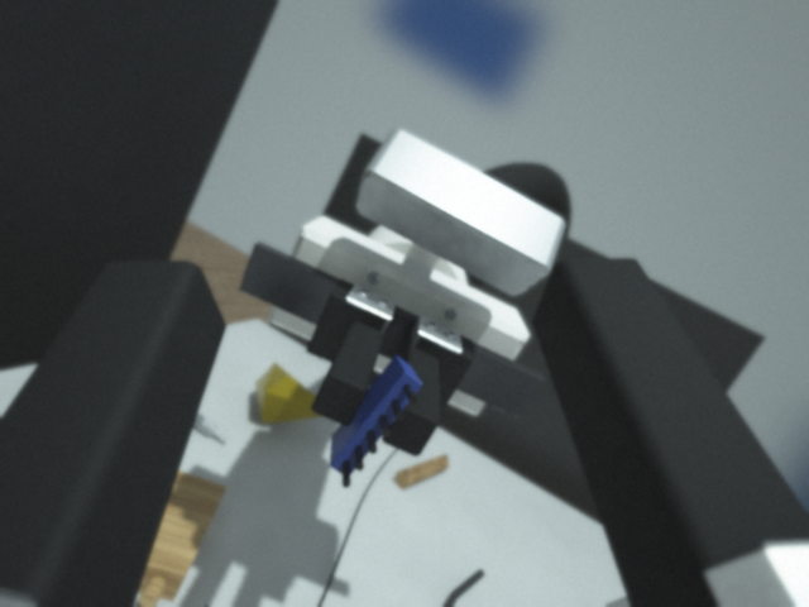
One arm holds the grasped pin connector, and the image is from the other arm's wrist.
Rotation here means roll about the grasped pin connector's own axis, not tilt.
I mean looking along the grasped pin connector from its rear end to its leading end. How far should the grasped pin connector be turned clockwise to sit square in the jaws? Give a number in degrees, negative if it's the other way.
13

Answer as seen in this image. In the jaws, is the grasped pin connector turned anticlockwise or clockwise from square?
clockwise

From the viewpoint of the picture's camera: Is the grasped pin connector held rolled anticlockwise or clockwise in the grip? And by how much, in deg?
clockwise, 13 degrees

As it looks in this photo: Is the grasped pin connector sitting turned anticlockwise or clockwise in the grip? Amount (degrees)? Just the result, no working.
clockwise, 13 degrees
